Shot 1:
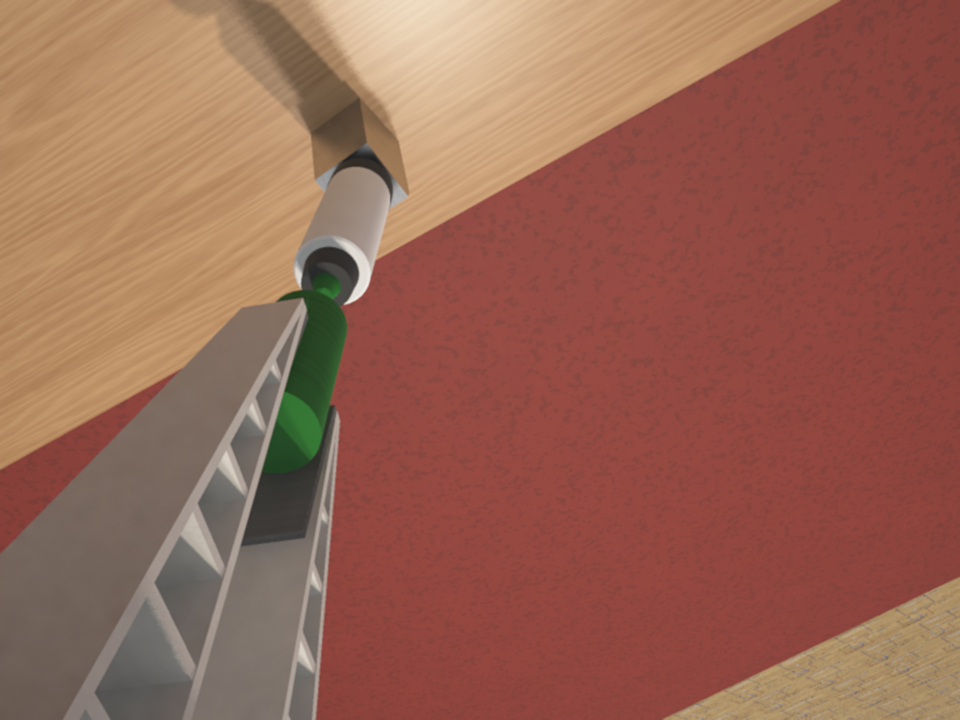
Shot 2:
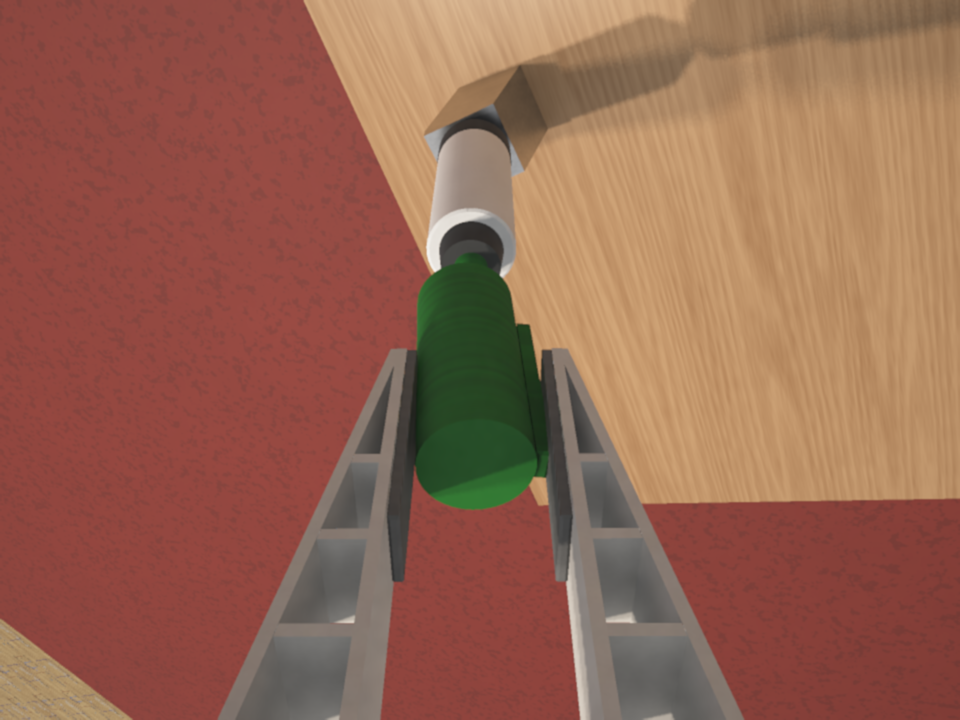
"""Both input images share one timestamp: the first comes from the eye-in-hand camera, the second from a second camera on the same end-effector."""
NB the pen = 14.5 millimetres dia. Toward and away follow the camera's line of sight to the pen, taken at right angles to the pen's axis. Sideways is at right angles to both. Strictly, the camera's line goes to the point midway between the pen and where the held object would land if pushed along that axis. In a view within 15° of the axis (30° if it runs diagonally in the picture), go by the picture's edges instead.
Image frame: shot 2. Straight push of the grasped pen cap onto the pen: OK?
No. Tilt the grasped pen cap's tail end 3° left and 3° towards the camera, pivoting on its leading end. Shift the grasped pen cap 0.0010 m right and 0.0017 m away from the camera. Then slide it straight on.
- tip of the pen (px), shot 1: (323, 295)
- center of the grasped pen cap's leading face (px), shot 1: (307, 325)
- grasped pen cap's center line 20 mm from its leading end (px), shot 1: (294, 365)
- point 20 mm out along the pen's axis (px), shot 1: (308, 335)
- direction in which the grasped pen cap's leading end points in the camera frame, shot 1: [-0.03, -0.46, 0.89]
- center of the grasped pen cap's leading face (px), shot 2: (464, 303)
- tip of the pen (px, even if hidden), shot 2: (470, 279)
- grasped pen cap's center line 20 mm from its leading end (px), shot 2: (468, 363)
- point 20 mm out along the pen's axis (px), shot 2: (468, 328)
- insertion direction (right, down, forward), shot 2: [0.01, -0.55, 0.84]
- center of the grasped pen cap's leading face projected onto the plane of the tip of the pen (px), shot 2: (466, 272)
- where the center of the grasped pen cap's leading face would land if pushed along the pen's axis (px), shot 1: (317, 299)

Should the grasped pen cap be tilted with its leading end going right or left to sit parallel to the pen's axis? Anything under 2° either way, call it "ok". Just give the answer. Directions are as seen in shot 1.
ok
